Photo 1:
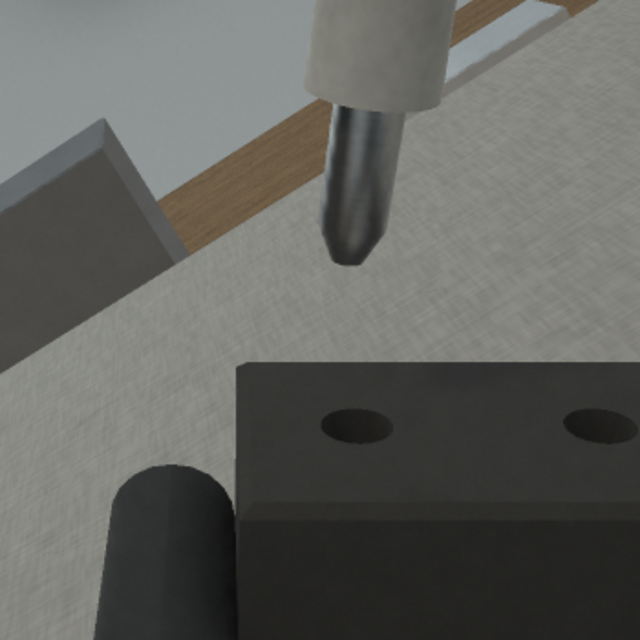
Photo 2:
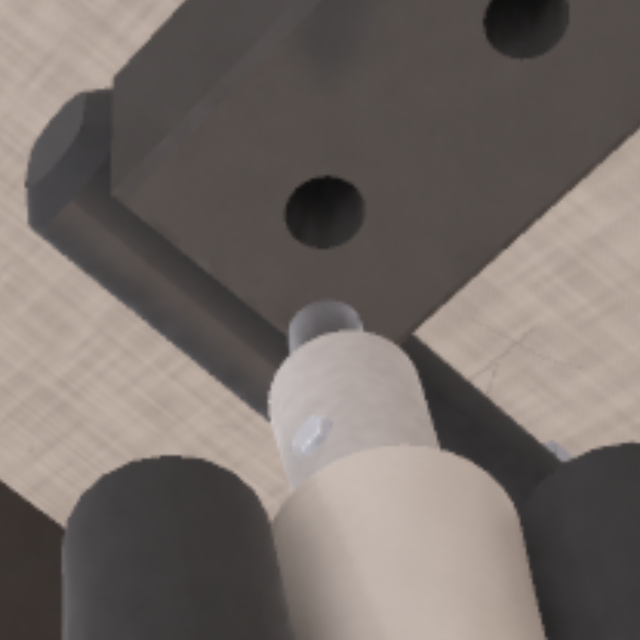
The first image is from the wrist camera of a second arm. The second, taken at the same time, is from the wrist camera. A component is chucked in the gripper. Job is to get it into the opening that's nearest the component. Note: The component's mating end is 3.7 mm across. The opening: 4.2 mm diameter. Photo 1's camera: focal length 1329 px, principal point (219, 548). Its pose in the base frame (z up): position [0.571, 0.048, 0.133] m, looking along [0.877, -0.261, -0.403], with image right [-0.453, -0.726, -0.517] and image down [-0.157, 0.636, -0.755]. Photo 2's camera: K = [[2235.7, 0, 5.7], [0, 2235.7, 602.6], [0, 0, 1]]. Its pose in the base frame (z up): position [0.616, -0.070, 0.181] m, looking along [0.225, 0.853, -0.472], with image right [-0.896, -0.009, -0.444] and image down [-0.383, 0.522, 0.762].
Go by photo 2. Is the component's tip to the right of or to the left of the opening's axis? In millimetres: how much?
left, 0.9 mm

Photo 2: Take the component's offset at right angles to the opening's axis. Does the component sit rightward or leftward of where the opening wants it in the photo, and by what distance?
Leftward, 0.9 mm

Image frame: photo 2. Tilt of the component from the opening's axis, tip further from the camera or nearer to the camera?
further

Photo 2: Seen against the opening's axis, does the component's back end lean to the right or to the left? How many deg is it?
right, 4 degrees

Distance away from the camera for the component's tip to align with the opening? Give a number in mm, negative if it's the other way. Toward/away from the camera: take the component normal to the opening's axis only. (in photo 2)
-0.6

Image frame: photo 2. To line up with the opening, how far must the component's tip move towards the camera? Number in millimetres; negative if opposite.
0.6
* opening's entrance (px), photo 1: (356, 425)
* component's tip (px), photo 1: (346, 260)
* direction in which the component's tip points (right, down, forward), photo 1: [-0.09, 0.83, 0.56]
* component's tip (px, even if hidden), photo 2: (320, 318)
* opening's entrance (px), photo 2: (324, 212)
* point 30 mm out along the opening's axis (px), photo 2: (372, 537)
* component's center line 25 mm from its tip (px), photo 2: (399, 587)
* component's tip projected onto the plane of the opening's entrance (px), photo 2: (308, 225)
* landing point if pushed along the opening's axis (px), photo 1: (337, 424)

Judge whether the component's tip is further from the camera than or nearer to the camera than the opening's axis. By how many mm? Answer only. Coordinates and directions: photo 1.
0.0 mm

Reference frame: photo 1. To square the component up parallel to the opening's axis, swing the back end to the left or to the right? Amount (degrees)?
left, 5 degrees
